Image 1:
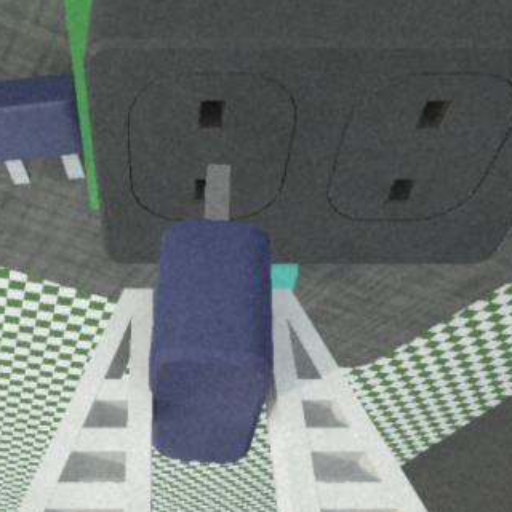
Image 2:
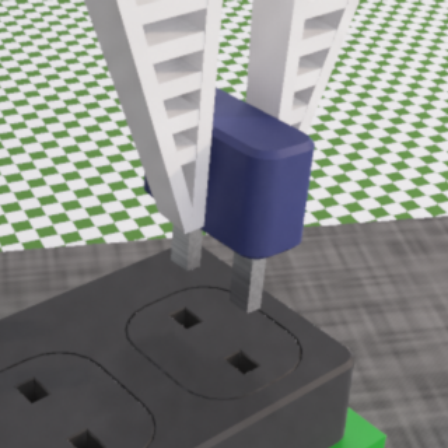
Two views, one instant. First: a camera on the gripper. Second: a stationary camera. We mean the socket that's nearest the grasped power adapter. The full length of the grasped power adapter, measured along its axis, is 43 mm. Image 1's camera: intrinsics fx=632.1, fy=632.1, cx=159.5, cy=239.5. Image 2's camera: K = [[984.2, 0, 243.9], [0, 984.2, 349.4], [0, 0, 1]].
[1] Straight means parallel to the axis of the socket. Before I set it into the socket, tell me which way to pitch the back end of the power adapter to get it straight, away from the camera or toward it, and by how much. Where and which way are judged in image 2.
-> Toward the camera by 4°

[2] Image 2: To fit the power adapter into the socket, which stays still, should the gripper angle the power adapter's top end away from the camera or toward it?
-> Angle the top end 4 degrees toward the camera.

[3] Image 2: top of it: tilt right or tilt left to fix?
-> left
